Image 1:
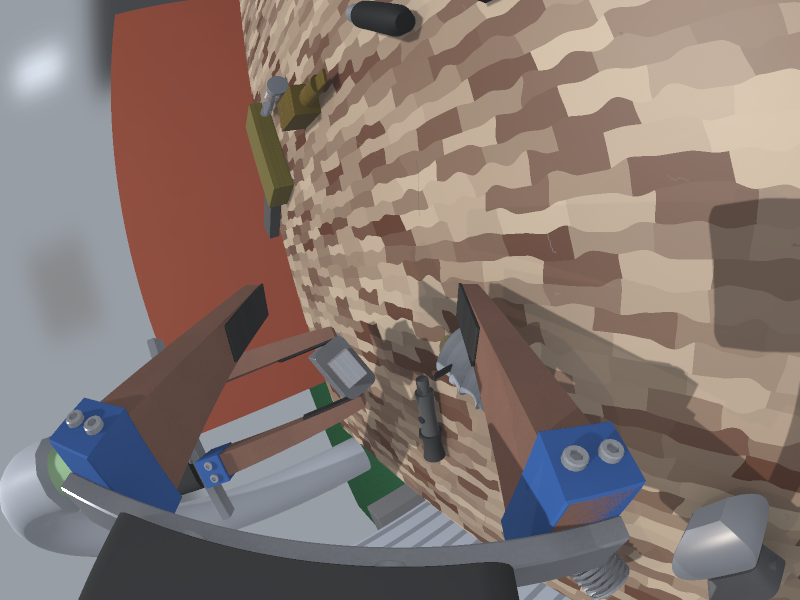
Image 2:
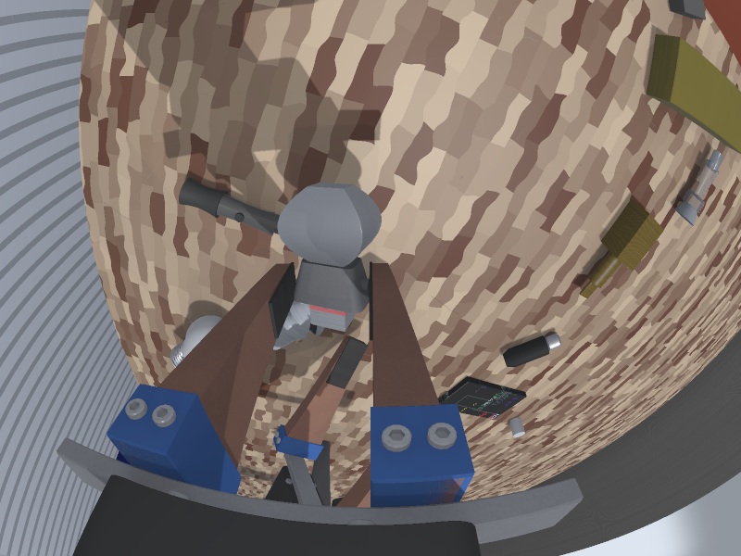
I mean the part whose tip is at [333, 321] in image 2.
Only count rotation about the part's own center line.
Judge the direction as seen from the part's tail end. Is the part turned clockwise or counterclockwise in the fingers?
Clockwise
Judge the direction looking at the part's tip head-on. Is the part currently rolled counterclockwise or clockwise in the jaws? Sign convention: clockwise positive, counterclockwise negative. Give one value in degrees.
-17
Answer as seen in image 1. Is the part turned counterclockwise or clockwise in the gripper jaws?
Counterclockwise
